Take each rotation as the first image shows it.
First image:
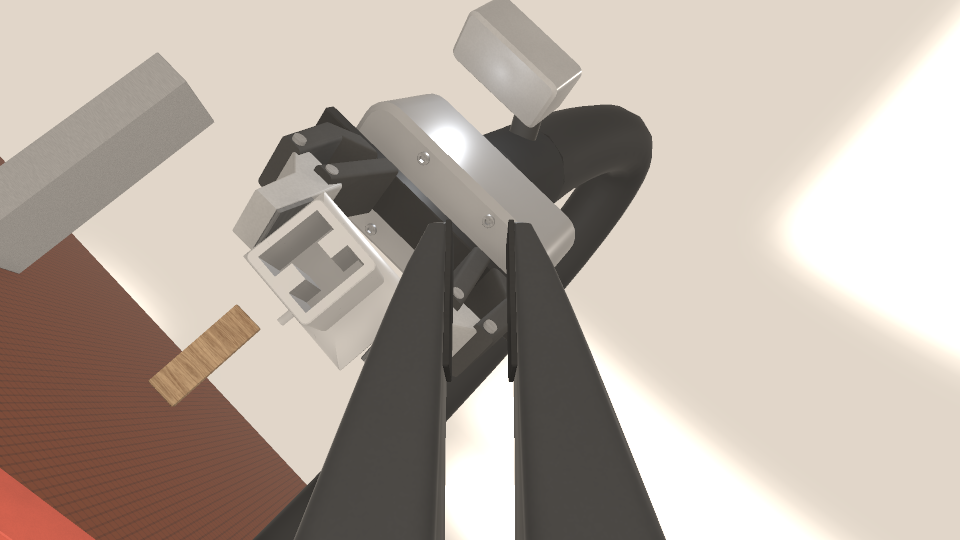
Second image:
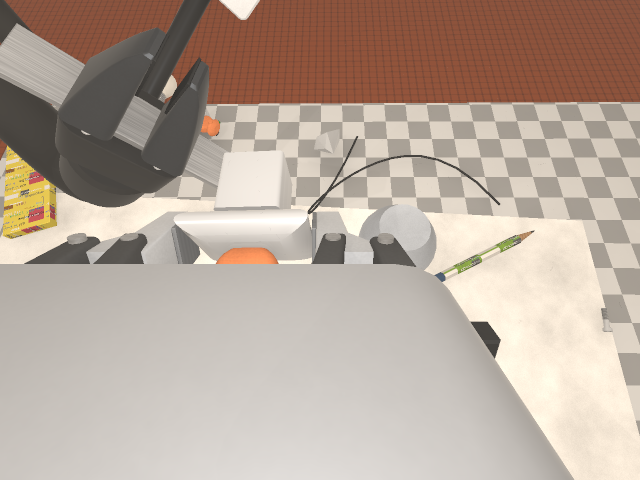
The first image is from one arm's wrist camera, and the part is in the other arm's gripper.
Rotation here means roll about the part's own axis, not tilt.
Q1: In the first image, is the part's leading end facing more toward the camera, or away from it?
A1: toward

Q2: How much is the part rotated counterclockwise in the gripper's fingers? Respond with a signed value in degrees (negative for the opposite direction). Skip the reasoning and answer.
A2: -4.4
